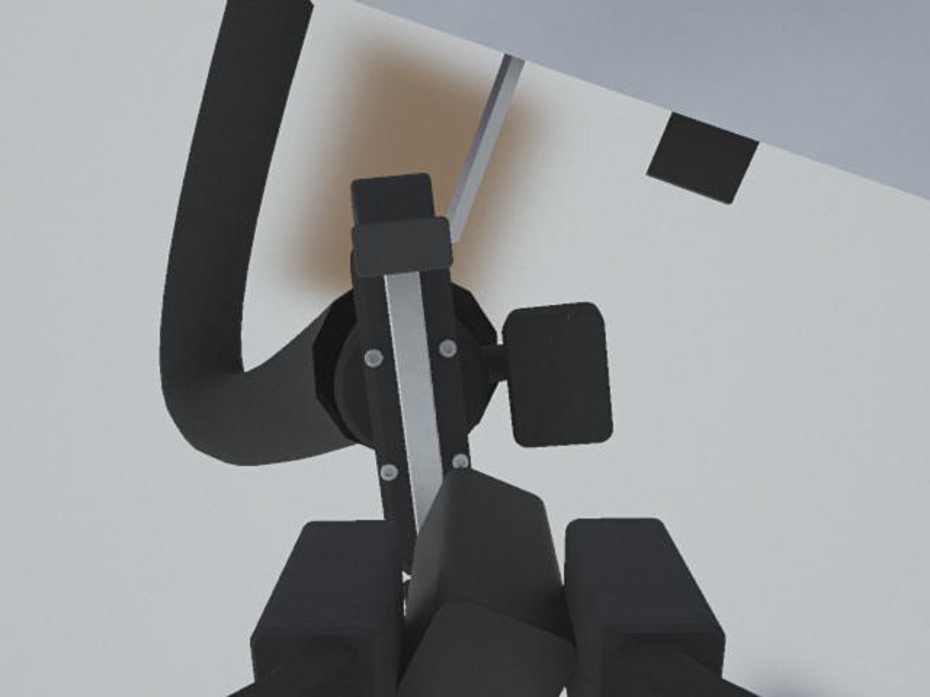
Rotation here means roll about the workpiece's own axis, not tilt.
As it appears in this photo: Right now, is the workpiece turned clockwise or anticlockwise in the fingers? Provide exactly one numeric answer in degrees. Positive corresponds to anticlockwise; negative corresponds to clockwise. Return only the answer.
-25
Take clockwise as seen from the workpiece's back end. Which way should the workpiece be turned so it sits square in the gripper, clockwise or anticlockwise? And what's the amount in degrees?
25° anticlockwise
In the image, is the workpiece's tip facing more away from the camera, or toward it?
Away
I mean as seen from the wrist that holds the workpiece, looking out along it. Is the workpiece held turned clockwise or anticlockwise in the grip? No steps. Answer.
Clockwise
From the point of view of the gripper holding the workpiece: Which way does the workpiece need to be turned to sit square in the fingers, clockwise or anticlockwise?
Anticlockwise
